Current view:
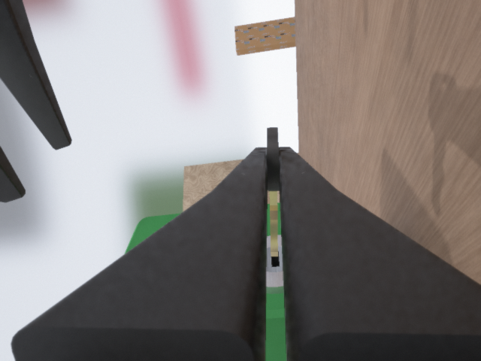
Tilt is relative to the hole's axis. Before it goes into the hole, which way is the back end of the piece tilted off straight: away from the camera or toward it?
The back end is tilted 9° away from the camera.

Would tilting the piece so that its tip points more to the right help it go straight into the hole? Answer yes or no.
yes

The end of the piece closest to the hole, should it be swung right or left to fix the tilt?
It should be swung right.

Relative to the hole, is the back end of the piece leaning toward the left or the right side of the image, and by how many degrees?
Toward the right side, 6 degrees

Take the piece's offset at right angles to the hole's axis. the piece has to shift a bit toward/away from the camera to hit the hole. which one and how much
away, 4.5 mm

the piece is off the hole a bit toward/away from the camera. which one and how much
toward, 4.5 mm
